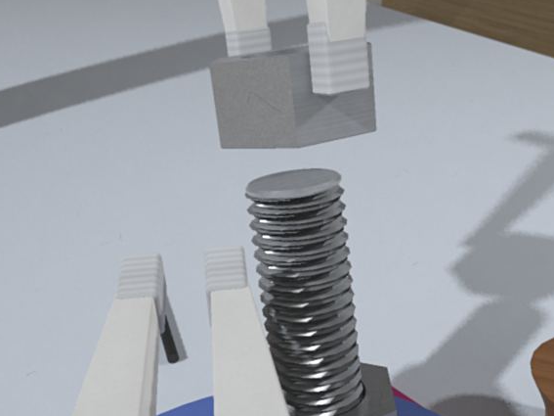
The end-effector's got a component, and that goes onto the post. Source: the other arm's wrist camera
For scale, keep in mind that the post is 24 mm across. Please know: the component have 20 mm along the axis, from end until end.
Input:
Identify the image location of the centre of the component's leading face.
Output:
(298, 132)
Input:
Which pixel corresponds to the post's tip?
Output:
(292, 179)
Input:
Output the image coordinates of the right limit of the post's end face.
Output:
(338, 173)
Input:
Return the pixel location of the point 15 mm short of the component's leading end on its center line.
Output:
(292, 73)
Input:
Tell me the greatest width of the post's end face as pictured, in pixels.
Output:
91
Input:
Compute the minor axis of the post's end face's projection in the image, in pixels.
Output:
19
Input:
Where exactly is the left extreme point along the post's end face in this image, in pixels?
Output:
(247, 185)
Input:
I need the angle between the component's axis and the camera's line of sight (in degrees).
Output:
81
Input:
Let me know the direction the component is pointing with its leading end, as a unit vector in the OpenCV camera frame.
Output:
[0.12, 0.93, 0.35]
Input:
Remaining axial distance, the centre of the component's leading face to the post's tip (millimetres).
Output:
8 mm
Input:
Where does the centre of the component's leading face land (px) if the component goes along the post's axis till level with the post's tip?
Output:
(301, 162)
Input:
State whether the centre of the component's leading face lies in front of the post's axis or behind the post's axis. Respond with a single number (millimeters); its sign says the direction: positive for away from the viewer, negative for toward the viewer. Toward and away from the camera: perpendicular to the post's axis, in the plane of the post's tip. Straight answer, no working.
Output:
+20
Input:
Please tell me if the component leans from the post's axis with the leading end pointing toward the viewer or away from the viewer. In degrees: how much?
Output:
1 degree away
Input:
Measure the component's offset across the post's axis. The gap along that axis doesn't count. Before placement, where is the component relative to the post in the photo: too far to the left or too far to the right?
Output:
It's too far to the right.
